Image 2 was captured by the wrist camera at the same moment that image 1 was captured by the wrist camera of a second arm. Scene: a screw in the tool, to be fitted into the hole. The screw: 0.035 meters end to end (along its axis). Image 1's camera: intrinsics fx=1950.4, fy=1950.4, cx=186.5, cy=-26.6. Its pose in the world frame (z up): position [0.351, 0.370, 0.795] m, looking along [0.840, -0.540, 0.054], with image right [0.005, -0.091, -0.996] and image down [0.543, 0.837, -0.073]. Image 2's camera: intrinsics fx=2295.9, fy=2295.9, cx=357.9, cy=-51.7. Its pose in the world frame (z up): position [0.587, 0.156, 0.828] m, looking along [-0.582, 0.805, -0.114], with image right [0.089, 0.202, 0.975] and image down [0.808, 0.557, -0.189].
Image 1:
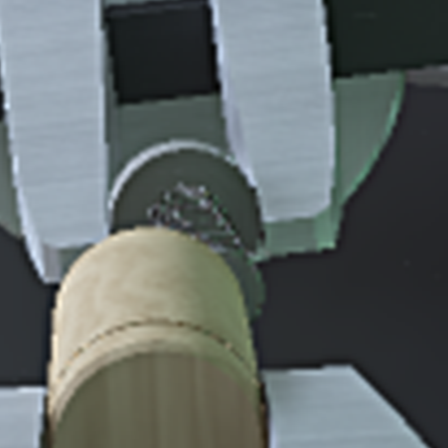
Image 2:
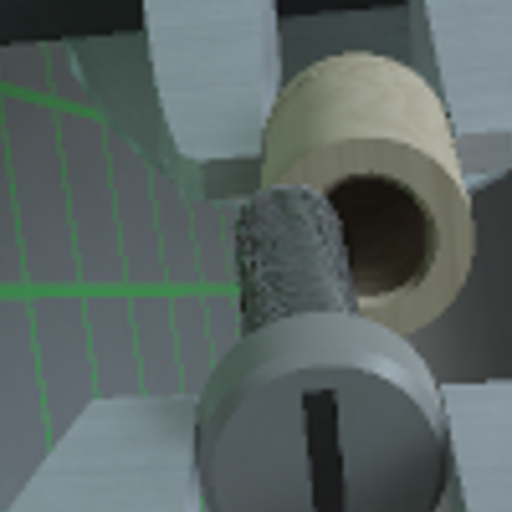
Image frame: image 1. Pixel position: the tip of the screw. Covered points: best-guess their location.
x=218, y=294

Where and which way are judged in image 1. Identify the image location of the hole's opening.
x=150, y=319

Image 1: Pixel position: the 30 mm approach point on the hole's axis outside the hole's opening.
x=144, y=213

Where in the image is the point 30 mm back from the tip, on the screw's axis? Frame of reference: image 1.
x=186, y=223

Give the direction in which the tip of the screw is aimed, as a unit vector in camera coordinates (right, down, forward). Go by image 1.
[0.09, 0.07, -0.99]

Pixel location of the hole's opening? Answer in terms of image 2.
x=367, y=240

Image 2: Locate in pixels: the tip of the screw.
x=286, y=230

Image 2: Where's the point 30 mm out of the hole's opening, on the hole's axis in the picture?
x=383, y=394

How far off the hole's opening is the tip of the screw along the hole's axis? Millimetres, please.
0.6 mm

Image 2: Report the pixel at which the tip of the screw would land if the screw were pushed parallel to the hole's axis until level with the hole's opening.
x=286, y=227

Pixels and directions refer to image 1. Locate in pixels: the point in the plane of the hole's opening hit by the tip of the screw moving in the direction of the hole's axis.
x=218, y=296

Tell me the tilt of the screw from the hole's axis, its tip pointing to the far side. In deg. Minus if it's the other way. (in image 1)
-5.7

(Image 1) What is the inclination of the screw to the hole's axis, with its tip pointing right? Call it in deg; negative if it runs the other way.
3.6

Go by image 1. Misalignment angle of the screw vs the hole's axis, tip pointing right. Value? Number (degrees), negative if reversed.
3.6

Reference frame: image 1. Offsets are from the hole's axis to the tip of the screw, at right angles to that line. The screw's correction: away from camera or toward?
Away from the camera.

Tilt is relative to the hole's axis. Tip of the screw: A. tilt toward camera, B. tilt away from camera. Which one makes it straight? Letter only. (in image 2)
B

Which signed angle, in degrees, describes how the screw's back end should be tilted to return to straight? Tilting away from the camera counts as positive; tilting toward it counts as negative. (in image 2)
-5.7°

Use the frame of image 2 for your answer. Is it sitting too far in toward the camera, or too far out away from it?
Too far in toward the camera
